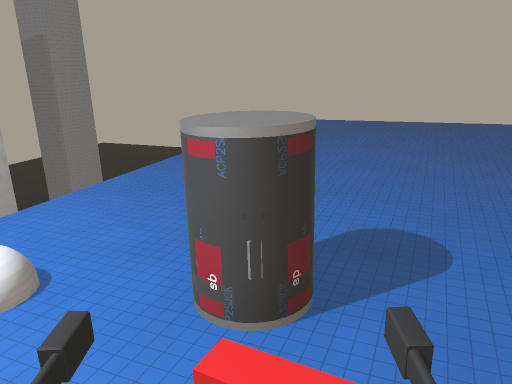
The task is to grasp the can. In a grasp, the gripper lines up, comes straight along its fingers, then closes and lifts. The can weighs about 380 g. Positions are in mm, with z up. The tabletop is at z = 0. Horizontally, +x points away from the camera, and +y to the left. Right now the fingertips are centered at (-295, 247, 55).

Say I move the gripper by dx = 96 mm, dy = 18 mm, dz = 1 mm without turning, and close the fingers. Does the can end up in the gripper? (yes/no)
no

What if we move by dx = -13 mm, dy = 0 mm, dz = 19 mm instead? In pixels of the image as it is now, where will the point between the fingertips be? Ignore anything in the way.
(233, 293)

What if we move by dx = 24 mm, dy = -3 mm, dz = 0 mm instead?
(247, 286)

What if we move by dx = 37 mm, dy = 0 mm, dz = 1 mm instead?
(241, 270)

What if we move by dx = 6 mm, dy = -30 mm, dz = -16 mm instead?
(324, 350)

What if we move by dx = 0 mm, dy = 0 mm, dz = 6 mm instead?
(236, 309)

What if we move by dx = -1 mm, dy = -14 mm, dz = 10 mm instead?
(279, 300)

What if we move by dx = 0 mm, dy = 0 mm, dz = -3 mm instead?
(238, 332)

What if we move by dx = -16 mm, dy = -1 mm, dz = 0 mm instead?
(237, 357)
